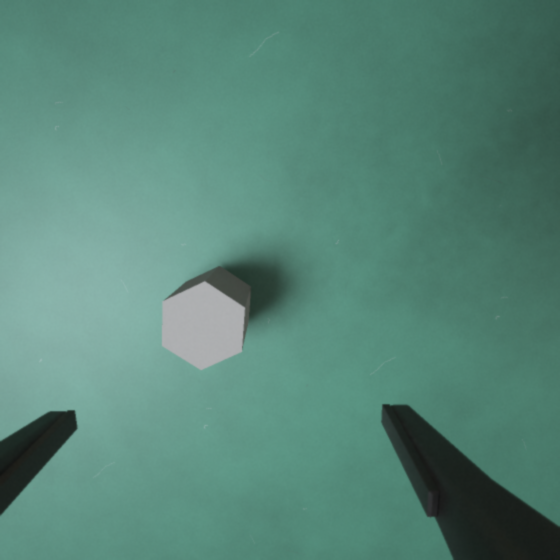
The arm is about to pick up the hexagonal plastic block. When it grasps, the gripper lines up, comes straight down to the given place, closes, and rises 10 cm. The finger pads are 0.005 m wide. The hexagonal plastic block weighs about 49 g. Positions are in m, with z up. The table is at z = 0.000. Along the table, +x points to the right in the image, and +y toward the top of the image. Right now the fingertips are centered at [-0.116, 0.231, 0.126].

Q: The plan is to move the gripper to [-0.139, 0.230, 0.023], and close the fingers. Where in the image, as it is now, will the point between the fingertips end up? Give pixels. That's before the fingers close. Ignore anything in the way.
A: [209, 304]

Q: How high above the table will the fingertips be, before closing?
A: 0.023 m

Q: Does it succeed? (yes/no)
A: yes
